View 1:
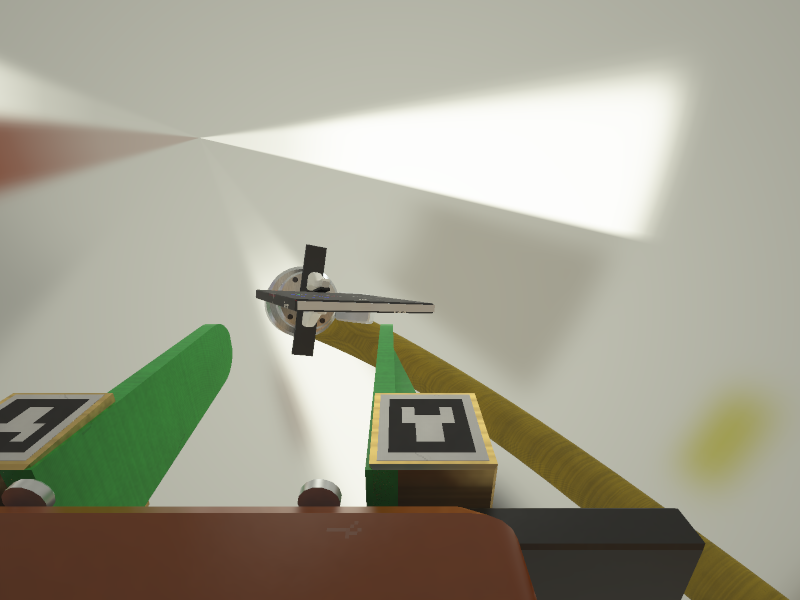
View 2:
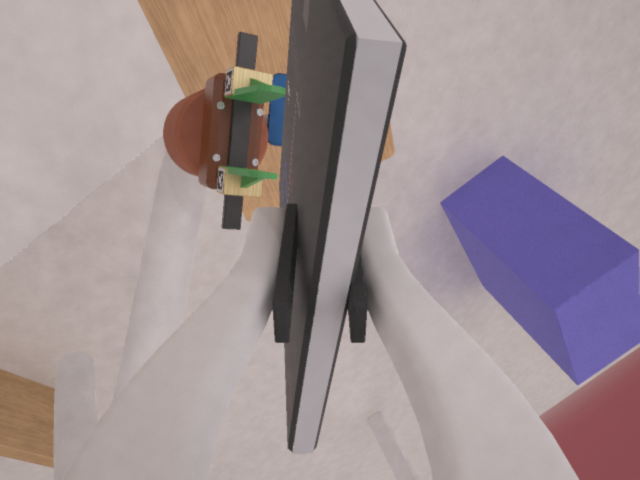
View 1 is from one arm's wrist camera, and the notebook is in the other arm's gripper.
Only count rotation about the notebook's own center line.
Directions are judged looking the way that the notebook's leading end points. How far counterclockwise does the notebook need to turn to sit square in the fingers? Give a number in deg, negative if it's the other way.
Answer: 7
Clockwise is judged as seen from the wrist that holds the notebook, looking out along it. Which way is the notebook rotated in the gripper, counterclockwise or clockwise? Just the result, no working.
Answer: Clockwise
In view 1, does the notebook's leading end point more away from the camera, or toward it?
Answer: Toward
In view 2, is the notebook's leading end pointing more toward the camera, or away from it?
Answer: Away
